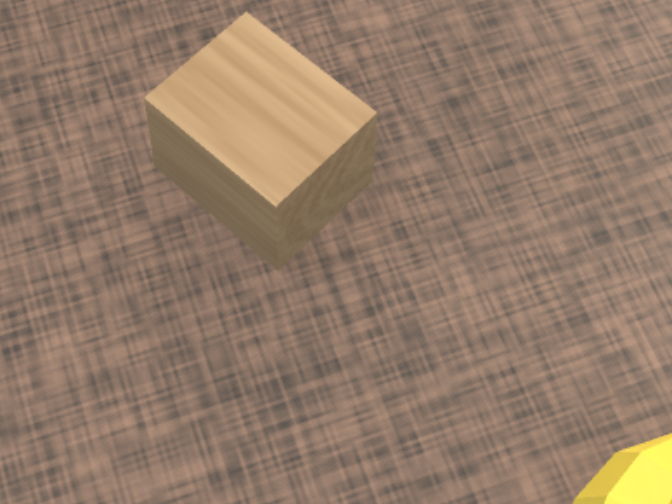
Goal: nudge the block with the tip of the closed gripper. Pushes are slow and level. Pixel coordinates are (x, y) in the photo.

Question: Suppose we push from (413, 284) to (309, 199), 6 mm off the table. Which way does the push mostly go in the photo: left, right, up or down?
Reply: left

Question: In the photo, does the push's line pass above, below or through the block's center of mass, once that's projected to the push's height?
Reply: Through it

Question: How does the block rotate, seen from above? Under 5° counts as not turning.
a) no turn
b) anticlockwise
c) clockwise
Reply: a
